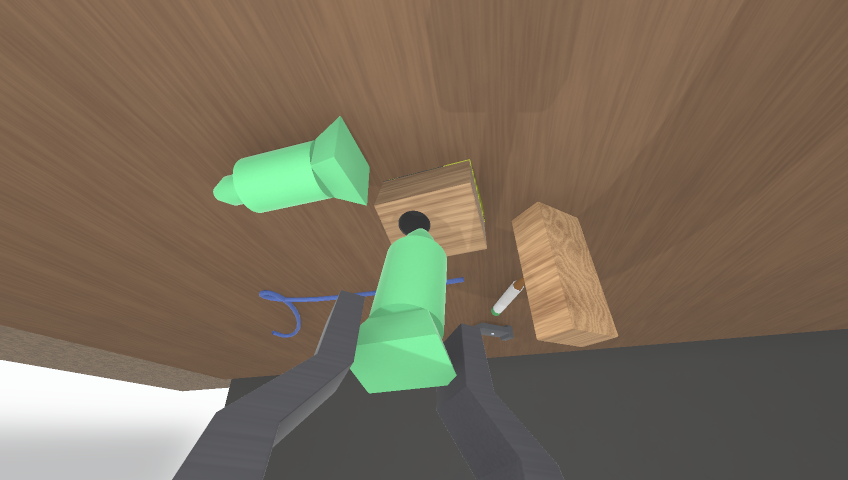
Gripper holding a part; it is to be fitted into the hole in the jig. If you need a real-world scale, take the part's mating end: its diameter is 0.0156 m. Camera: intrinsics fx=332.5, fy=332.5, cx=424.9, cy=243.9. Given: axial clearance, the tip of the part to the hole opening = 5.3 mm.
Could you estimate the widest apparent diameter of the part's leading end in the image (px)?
14 px

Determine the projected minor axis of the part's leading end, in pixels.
12 px

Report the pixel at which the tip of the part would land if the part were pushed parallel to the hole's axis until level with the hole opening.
(421, 228)

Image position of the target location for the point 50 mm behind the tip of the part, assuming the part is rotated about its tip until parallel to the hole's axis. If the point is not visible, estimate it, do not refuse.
(409, 306)

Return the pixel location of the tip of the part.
(420, 234)

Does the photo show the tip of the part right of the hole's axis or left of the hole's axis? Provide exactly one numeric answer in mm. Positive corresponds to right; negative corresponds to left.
+4.3

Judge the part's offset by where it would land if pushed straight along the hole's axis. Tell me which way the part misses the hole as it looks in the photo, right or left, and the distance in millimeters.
Right, 4.3 millimeters

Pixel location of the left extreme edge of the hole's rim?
(399, 221)

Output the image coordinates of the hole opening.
(414, 224)

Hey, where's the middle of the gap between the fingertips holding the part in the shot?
(403, 326)

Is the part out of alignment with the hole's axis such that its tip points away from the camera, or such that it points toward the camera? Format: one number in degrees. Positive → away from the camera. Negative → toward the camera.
-0.1

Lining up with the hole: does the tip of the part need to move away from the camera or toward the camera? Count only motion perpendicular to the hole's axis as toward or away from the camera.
Toward

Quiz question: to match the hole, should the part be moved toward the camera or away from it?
Toward it

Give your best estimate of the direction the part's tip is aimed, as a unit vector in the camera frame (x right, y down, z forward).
[0.08, -0.59, 0.80]
